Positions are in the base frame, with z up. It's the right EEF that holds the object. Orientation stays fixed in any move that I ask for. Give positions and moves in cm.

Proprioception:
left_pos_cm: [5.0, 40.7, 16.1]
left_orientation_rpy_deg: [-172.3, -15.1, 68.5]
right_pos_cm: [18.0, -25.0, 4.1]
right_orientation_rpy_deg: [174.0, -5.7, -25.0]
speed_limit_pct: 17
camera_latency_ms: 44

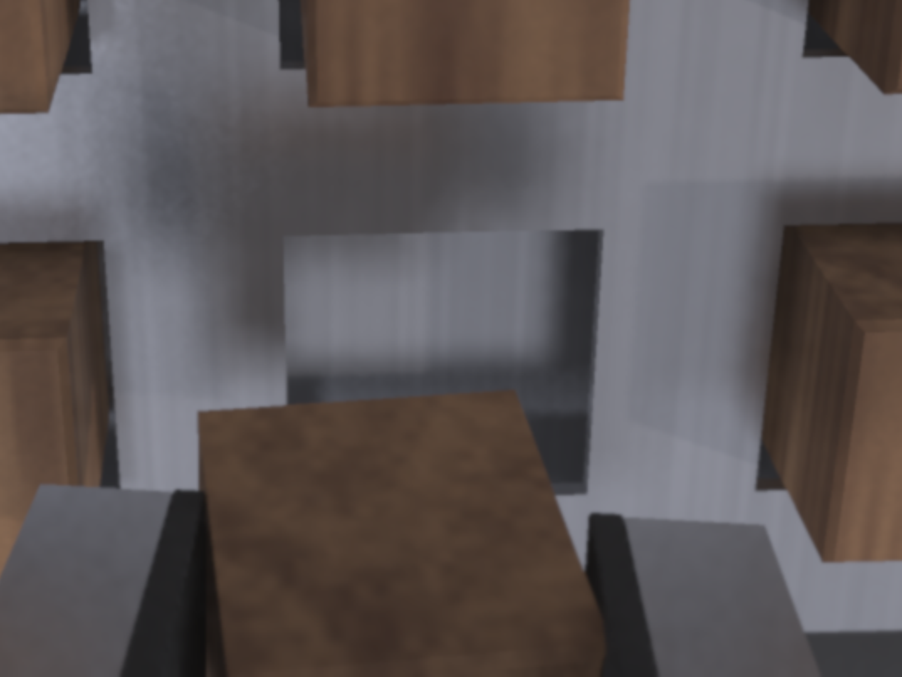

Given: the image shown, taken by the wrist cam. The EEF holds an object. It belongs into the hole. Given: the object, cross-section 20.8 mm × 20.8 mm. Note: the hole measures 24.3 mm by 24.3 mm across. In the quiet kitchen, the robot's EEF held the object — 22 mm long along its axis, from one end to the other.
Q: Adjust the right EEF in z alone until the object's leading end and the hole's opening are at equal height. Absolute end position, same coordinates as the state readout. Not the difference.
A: [18.0, -25.0, 2.3]
